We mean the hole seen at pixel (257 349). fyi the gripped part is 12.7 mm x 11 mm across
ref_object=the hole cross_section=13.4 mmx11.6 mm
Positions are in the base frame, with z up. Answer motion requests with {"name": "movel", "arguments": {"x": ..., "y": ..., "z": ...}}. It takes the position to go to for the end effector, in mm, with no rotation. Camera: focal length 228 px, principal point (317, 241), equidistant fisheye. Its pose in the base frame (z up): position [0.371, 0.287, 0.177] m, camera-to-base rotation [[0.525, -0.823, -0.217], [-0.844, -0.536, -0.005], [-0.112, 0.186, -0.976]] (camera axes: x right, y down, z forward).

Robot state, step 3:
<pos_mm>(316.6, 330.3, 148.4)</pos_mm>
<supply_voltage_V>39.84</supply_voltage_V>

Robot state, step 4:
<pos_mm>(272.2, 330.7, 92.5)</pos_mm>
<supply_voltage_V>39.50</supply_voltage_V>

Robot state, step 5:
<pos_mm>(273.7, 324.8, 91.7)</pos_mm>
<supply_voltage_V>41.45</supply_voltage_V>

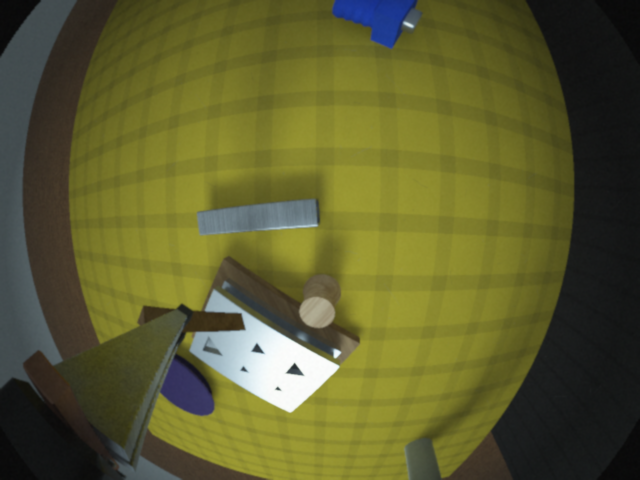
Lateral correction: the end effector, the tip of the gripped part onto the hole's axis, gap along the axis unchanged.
{"name": "movel", "arguments": {"x": 247.2, "y": 303.7, "z": 91.7}}
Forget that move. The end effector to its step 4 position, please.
{"name": "movel", "arguments": {"x": 272.2, "y": 330.7, "z": 92.5}}
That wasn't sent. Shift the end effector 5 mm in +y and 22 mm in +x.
{"name": "movel", "arguments": {"x": 295.7, "y": 329.8, "z": 91.7}}
